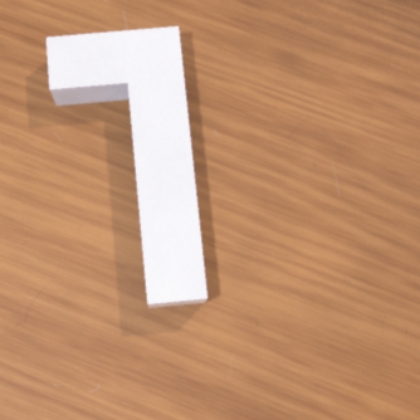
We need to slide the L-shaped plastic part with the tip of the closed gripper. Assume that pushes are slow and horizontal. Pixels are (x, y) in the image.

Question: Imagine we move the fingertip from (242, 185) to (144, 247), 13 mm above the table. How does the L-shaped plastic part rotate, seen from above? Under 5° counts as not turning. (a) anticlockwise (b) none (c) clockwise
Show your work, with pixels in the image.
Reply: In the image, it goes mostly left.
The center of mass is at (147, 144).
The push's line passes below the center of mass.
Pushing left, below the center of mass, turns it clockwise.
Answer: c
